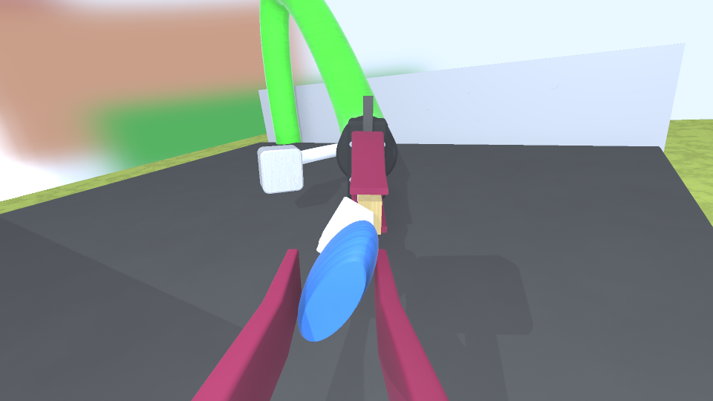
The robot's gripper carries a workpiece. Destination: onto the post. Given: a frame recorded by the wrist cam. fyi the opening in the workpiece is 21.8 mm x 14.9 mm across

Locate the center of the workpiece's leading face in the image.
(347, 223)
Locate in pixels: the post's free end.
(369, 218)
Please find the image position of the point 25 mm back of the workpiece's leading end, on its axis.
(344, 242)
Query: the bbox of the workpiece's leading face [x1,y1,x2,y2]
[321, 195, 374, 249]
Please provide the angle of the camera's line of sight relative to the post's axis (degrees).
23
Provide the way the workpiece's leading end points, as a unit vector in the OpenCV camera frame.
[0.04, -0.30, 0.95]
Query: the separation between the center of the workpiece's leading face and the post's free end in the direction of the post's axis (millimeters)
9
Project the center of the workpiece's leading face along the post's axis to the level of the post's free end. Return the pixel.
(348, 216)
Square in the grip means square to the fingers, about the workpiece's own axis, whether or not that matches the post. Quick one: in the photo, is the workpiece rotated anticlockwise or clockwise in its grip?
It's rotated clockwise in its grip.
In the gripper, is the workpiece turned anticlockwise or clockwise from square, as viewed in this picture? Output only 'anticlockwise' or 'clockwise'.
clockwise
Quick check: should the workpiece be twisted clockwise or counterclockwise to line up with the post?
counterclockwise
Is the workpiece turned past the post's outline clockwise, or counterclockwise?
clockwise
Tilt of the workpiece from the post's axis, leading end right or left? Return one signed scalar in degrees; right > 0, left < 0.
1
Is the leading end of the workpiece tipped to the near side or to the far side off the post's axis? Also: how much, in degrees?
3° to the far side
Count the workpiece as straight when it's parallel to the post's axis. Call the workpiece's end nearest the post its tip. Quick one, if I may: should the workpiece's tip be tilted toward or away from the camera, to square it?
Toward
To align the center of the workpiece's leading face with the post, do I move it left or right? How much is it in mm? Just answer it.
12 mm right
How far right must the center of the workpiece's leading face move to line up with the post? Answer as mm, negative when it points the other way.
12
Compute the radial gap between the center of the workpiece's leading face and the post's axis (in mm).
12
